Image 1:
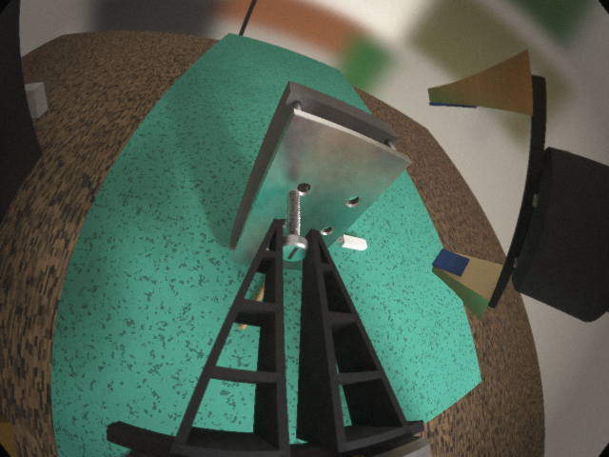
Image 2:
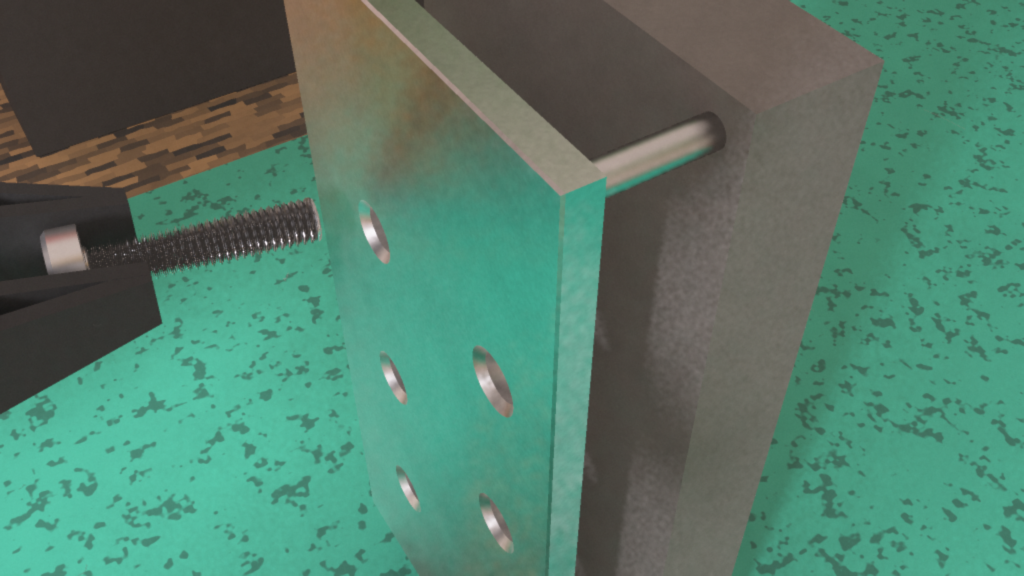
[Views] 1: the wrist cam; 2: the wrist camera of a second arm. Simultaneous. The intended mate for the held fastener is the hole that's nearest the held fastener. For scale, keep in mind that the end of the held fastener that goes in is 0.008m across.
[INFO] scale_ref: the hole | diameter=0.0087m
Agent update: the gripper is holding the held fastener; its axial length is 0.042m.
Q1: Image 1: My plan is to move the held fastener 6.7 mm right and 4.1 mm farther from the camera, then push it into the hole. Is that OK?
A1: Not yet. Tilt the held fastener's back end 4° right and 7° farther from the camera, pivoting on its tip. Then make that move, and guide it straight in.
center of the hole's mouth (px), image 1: [304, 189]
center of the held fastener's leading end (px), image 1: [293, 194]
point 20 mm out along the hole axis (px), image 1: [307, 214]
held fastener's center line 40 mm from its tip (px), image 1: [292, 249]
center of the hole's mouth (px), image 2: [374, 232]
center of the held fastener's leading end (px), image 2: [315, 219]
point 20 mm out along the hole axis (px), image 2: [262, 276]
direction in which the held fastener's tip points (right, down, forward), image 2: [0.90, -0.24, 0.35]
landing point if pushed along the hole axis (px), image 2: [353, 204]
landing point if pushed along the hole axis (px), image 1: [292, 186]
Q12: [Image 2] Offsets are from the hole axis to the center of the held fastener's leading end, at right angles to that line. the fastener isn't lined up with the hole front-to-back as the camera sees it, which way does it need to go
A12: forward, toward the camera
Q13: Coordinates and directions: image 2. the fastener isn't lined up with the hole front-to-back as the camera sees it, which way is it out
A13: back, away from the camera
